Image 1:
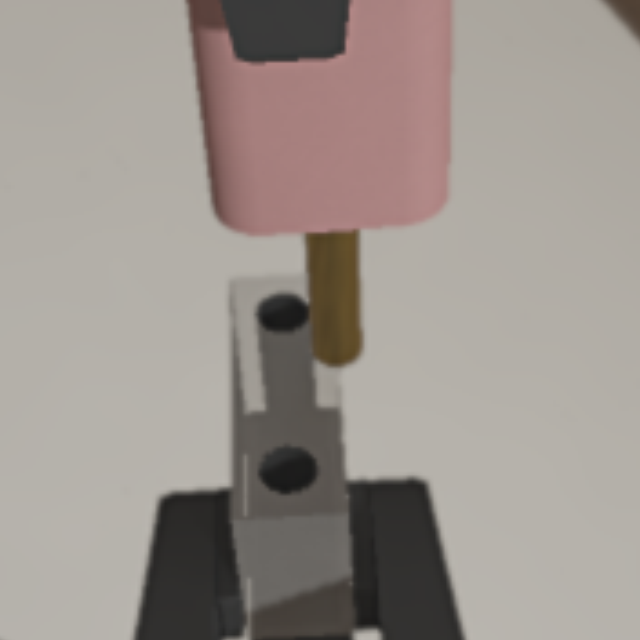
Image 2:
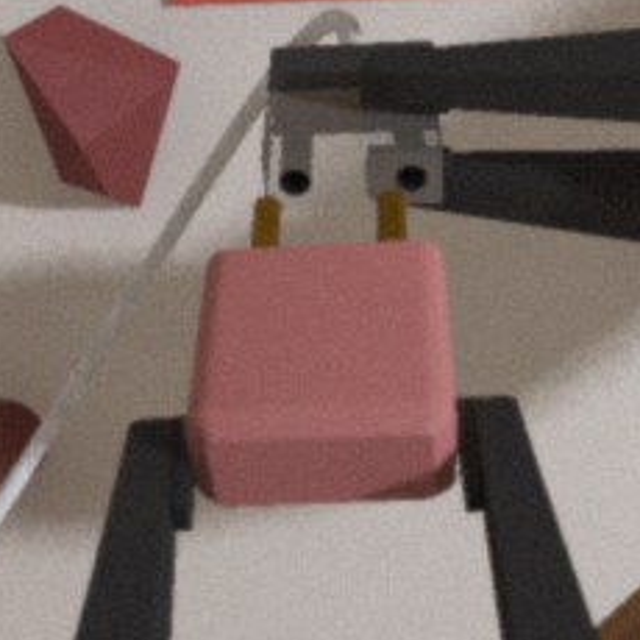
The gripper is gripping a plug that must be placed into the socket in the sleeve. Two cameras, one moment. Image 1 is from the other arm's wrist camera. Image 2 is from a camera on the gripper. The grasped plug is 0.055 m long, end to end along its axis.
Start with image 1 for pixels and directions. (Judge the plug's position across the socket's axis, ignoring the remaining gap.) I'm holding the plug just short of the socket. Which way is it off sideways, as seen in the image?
Right.
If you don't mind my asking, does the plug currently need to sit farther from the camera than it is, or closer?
closer
